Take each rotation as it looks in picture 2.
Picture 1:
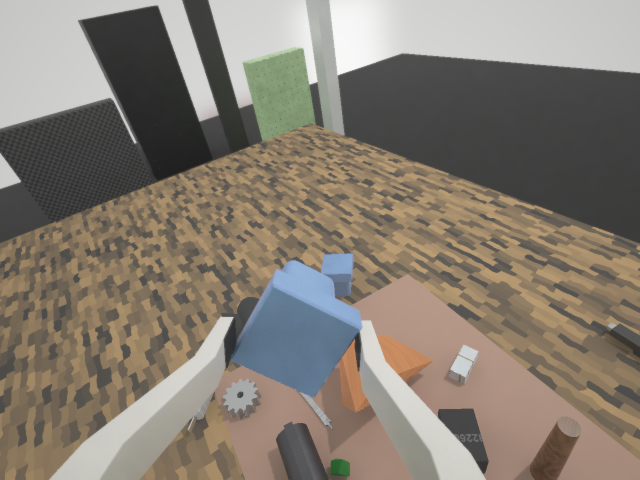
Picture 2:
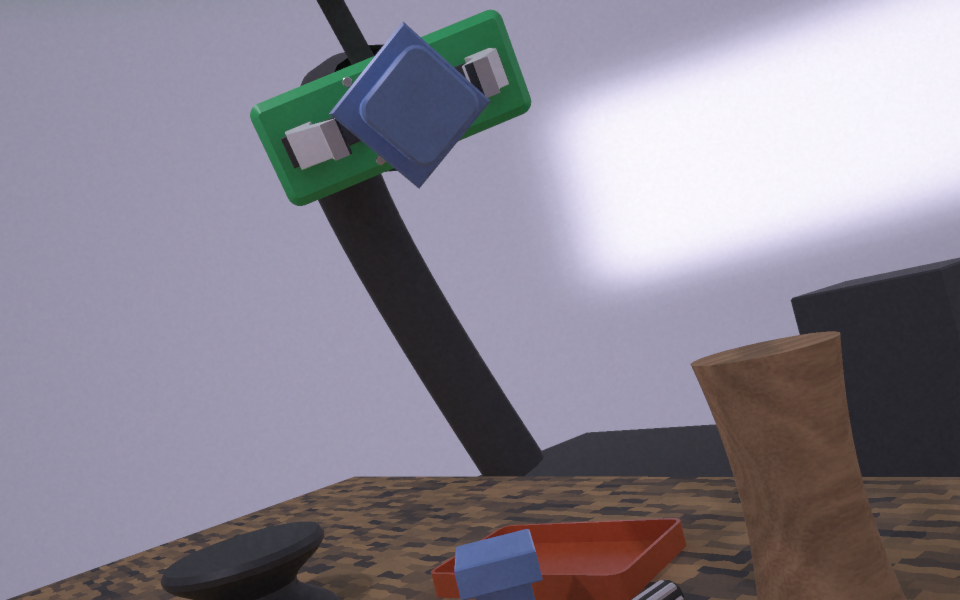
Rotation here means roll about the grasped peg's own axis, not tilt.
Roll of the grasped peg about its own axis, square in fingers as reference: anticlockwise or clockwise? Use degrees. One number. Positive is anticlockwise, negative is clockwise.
28
